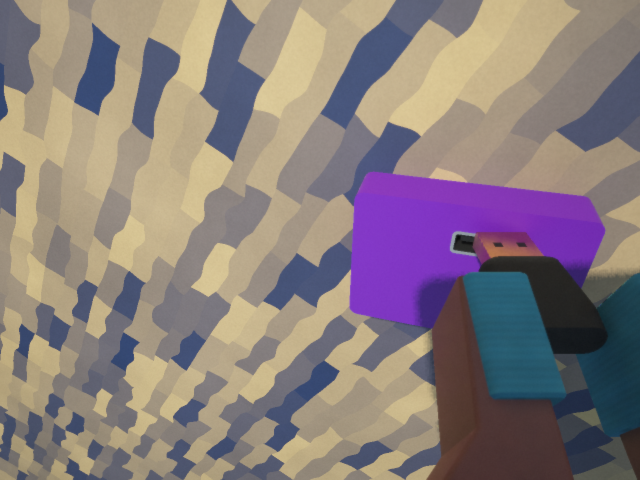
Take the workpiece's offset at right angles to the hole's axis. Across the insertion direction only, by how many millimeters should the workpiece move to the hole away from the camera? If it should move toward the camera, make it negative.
+2.6 mm

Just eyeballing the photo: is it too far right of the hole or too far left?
It's too far right.

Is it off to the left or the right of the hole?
right

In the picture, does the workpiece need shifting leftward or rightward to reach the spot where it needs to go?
It needs shifting leftward.

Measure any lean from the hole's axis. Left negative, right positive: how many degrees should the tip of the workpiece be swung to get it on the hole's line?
15.7°

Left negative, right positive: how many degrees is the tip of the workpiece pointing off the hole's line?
-15.7°
